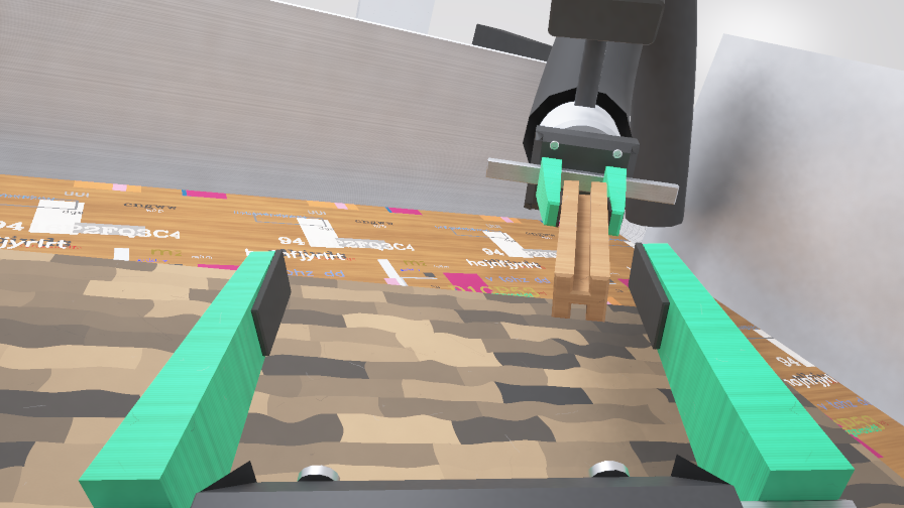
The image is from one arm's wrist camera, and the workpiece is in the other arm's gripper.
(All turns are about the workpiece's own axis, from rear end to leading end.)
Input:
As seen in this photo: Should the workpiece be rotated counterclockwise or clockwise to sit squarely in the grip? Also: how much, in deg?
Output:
clockwise, 6 deg
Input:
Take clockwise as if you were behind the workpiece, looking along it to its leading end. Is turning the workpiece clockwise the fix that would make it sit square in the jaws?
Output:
no
